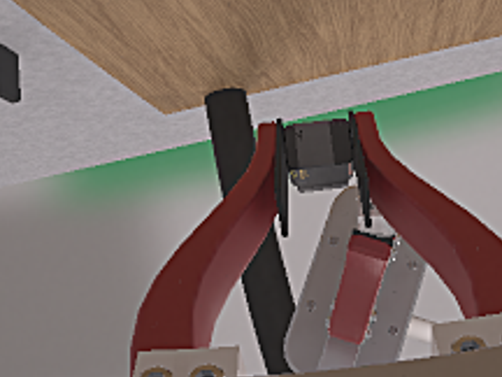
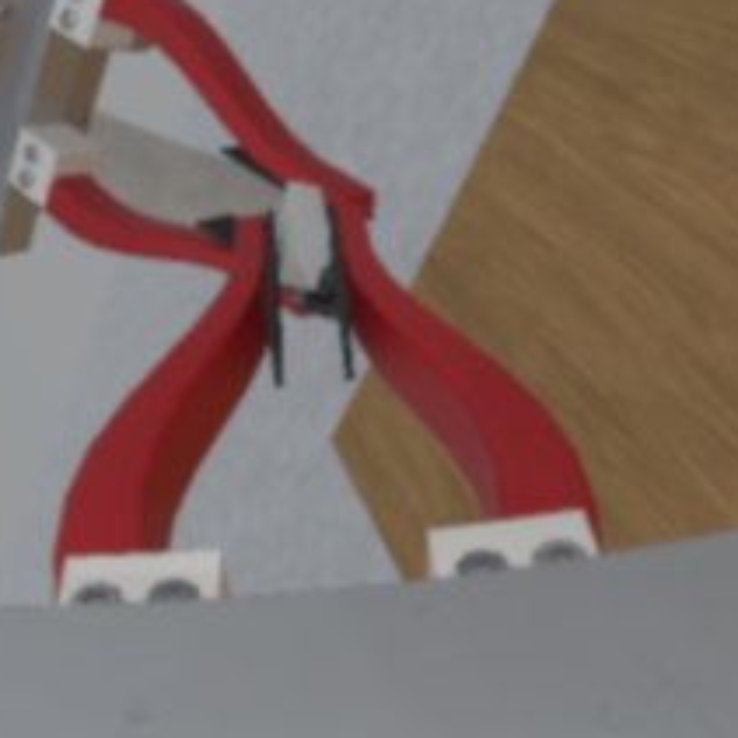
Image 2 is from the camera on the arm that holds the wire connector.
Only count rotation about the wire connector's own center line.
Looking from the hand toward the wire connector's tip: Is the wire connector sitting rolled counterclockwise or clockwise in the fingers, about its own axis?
Clockwise

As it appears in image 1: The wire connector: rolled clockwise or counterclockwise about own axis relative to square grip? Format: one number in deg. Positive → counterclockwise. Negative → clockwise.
19

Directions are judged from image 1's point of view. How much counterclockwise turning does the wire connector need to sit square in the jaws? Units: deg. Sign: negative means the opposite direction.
-19

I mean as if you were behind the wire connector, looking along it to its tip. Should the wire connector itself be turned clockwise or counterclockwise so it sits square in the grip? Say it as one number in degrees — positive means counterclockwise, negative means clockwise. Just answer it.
19
